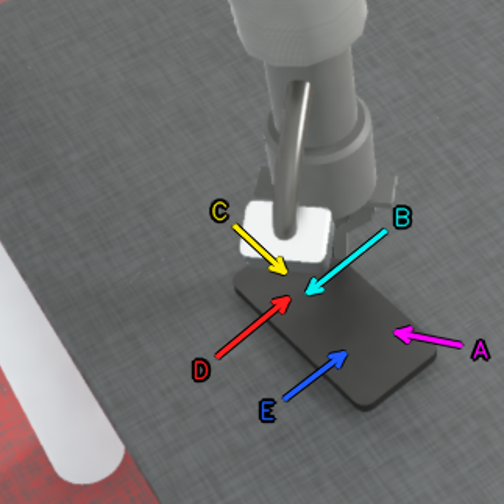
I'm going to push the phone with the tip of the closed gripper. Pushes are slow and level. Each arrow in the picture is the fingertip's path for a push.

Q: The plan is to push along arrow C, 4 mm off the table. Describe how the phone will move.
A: It slides along with almost no turn.
